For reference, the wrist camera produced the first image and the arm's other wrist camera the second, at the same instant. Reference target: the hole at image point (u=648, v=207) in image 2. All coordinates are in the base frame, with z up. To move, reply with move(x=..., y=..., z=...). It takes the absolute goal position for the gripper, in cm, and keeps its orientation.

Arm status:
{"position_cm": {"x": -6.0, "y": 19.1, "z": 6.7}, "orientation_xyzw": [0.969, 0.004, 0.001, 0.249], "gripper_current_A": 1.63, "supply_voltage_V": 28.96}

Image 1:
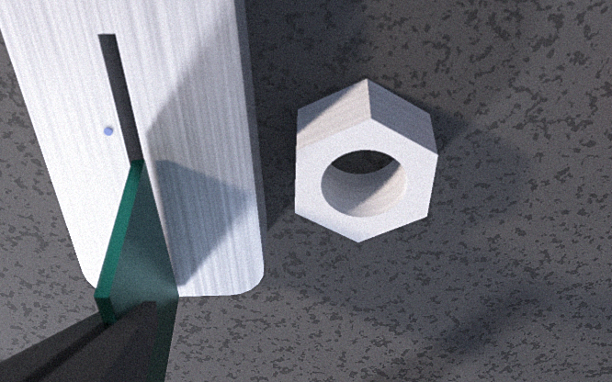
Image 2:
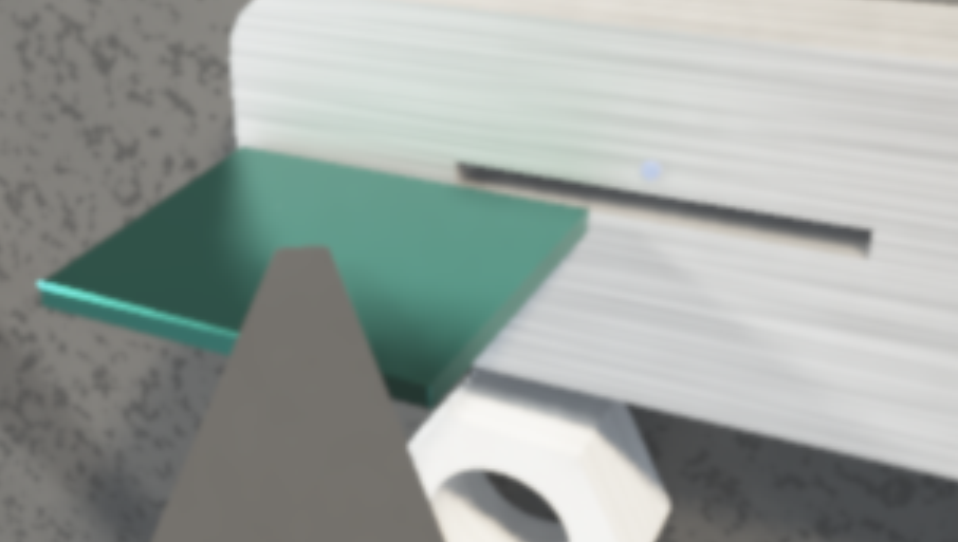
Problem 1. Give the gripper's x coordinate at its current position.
-6.0 cm
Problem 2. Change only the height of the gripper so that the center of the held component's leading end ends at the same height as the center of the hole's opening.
move(x=-6.0, y=19.1, z=6.5)
